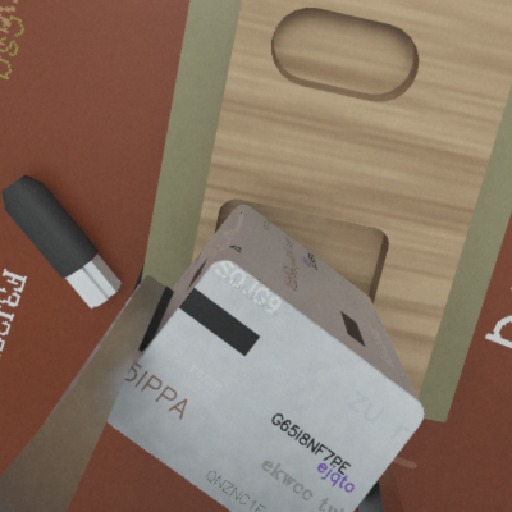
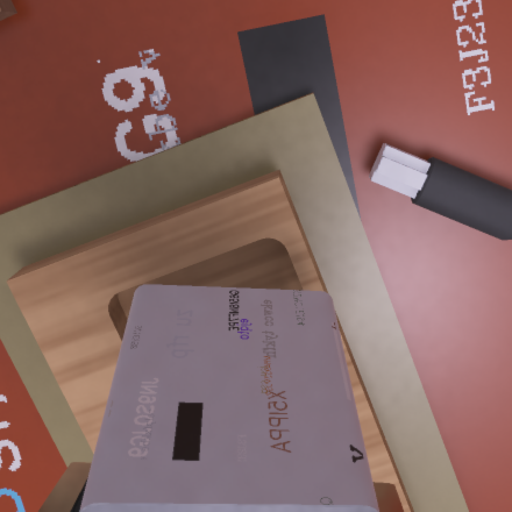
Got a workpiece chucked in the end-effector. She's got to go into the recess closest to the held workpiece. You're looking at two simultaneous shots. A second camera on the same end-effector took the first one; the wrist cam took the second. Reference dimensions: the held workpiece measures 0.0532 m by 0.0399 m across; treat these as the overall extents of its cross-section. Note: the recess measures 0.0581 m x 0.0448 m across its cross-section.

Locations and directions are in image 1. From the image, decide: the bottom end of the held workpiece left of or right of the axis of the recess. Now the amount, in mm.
Left, 6.7 mm

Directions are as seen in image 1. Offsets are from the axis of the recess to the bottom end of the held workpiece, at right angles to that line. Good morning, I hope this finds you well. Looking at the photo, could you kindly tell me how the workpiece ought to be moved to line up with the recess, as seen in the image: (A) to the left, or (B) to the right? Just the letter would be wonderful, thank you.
B

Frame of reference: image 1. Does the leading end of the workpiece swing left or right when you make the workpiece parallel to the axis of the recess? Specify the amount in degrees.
Right, 2°

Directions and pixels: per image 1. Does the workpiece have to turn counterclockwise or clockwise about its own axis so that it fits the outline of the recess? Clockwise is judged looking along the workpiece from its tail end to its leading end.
Counterclockwise

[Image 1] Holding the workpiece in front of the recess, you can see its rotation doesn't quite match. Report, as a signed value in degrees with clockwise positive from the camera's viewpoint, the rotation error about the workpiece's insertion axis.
+26 degrees

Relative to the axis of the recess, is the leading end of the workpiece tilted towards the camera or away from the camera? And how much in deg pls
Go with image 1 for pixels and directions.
Away, 12°

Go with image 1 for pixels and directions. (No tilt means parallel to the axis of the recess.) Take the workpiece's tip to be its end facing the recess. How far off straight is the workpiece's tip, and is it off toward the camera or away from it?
12°, away from the camera
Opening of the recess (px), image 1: (293, 273)
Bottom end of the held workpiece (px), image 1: (270, 302)
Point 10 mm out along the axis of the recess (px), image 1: (292, 288)
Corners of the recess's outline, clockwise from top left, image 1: (222, 195), (392, 231), (361, 347), (198, 315)
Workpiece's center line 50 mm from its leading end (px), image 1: (267, 366)
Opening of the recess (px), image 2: (218, 330)
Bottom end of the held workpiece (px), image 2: (231, 348)
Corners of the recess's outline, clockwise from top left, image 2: (101, 298), (279, 232), (332, 362), (160, 422)
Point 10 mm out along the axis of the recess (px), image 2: (214, 343)
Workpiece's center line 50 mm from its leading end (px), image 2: (229, 486)
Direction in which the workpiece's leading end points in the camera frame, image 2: [-0.07, -0.44, 0.90]
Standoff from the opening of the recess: 20.6 mm
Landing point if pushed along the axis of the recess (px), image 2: (237, 321)
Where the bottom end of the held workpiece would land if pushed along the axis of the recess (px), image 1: (274, 272)

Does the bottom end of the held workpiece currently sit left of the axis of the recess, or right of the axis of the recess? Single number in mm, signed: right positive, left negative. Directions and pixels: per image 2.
5.0

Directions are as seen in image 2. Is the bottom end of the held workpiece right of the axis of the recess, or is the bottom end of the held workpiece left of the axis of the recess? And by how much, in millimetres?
Right, 5.0 mm
